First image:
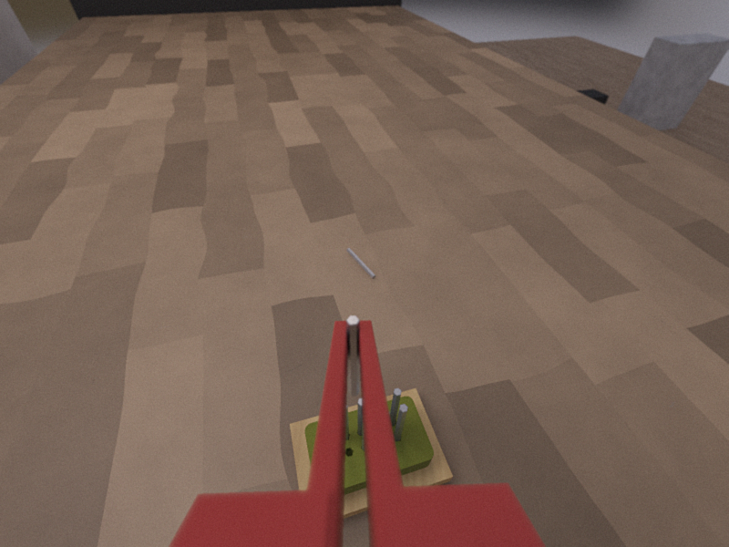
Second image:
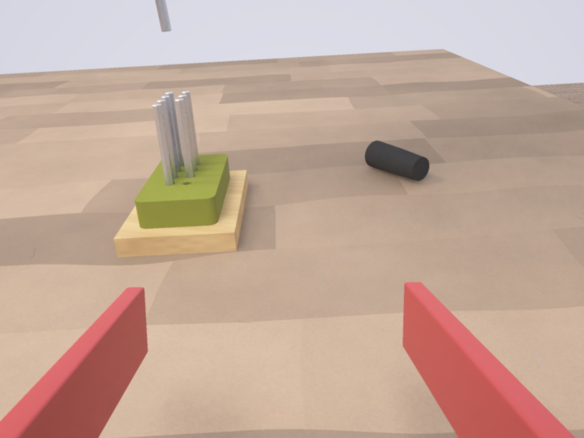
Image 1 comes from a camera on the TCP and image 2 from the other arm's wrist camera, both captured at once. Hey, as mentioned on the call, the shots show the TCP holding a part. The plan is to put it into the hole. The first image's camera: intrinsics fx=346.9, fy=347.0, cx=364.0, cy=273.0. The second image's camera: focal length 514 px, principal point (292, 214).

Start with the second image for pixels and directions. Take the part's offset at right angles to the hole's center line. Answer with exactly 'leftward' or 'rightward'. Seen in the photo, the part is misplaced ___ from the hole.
rightward

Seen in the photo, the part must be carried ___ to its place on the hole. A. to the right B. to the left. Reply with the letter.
B

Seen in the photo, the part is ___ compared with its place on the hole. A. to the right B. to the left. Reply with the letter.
A

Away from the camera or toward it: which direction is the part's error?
Away from the camera.
